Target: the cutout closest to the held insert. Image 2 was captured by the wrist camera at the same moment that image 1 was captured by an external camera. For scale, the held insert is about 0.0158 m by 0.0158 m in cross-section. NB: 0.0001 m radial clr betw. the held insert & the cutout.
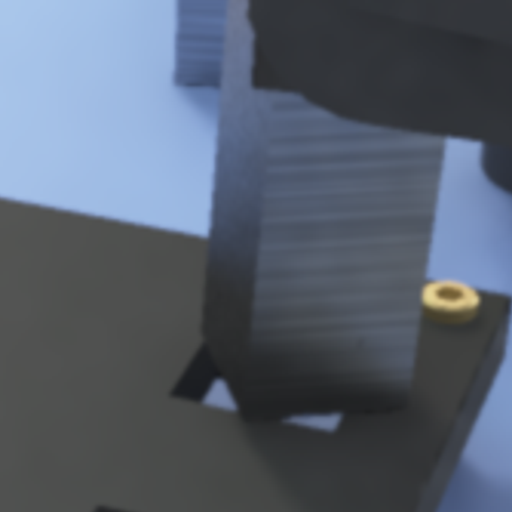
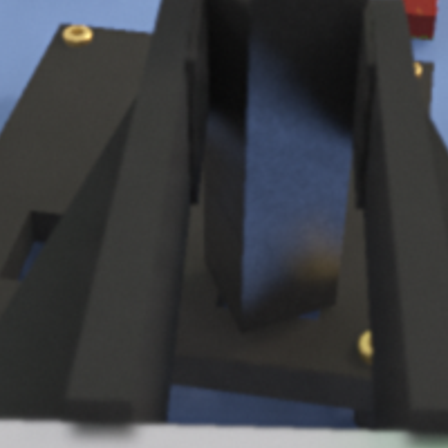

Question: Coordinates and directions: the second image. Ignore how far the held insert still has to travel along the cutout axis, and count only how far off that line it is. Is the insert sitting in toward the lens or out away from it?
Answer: in
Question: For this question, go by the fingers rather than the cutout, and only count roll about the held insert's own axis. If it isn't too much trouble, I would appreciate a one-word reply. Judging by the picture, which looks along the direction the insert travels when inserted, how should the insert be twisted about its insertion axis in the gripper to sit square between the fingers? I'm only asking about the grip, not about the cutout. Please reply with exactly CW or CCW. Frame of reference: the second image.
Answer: CW
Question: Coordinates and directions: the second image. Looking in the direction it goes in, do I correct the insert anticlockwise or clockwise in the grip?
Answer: clockwise
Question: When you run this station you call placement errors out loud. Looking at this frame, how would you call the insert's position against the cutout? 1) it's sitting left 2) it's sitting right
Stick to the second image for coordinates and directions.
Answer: 1
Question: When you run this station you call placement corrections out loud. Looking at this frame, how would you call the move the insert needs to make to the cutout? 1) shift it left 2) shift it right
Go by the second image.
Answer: 2
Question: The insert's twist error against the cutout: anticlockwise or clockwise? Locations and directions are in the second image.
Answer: The twist error is anticlockwise.
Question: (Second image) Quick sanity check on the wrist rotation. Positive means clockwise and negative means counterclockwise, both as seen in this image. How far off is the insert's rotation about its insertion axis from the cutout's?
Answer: -32.0°
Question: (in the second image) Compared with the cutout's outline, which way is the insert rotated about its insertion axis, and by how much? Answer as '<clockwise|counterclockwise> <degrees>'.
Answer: counterclockwise 32.0
